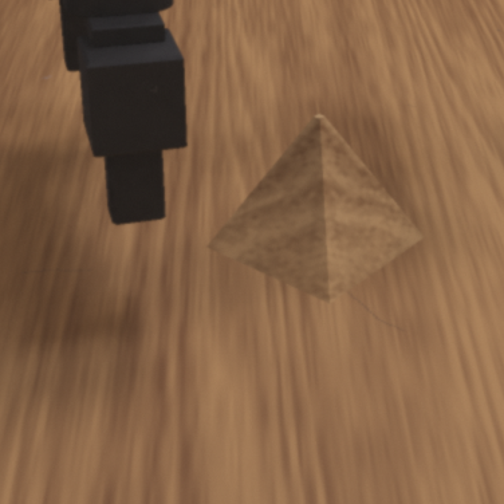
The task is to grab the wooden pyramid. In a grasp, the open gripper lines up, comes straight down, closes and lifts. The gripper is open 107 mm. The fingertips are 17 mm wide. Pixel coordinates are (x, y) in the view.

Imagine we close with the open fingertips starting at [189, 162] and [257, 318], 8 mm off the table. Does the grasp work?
No
